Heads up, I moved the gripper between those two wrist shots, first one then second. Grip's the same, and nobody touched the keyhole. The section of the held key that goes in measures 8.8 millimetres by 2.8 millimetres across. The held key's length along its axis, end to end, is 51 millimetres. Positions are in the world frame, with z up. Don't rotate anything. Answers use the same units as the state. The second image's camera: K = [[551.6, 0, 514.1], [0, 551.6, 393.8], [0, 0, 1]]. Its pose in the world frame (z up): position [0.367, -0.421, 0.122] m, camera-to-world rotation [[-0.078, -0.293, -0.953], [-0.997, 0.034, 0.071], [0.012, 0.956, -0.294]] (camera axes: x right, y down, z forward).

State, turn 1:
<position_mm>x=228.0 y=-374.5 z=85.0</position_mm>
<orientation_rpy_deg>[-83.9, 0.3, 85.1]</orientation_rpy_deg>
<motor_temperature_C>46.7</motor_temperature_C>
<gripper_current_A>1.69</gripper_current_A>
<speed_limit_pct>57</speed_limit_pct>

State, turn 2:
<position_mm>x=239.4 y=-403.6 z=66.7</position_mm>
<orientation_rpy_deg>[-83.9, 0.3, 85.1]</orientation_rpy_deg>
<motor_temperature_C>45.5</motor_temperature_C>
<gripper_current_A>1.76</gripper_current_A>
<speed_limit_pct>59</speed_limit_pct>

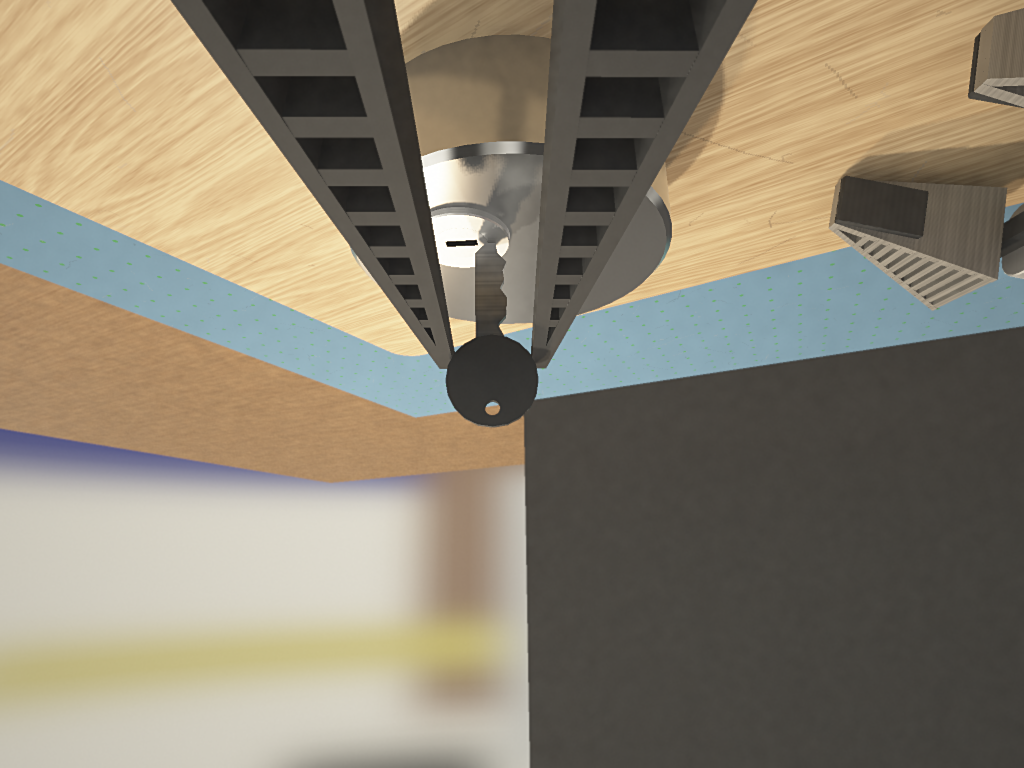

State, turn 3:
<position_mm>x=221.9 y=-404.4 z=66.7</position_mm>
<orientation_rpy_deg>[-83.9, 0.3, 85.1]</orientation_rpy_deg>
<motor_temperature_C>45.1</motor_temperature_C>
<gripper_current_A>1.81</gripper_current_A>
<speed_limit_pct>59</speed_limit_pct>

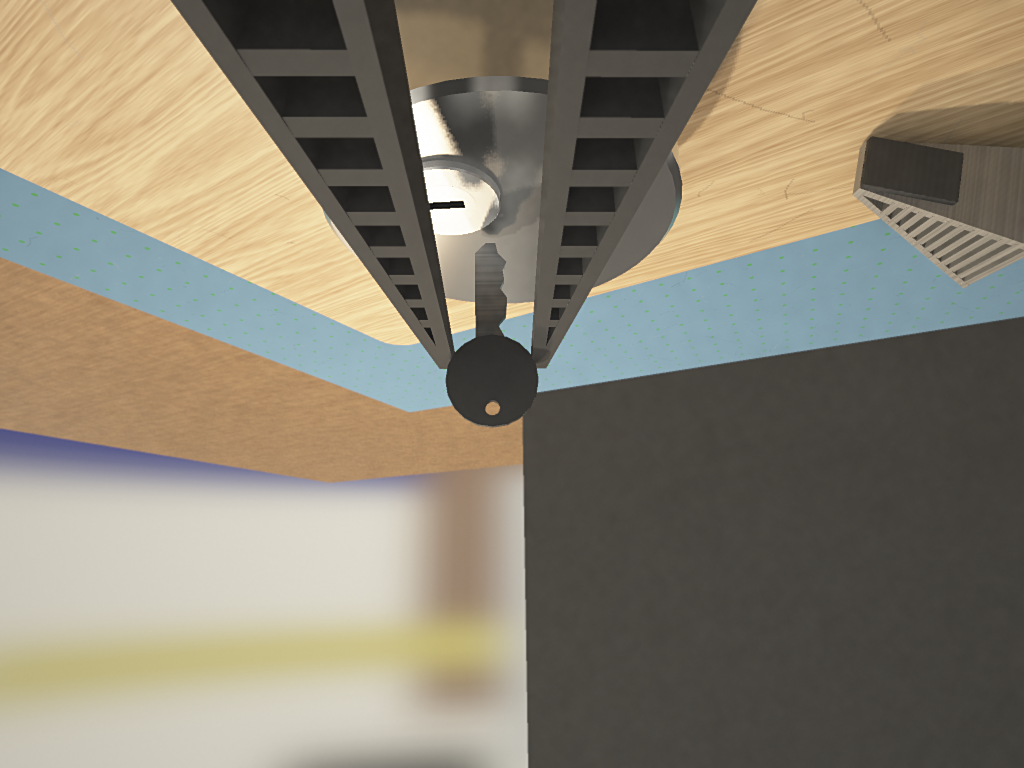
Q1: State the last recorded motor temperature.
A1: 45.1 C
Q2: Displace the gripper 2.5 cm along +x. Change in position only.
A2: x=25.0 y=0.0 z=0.0
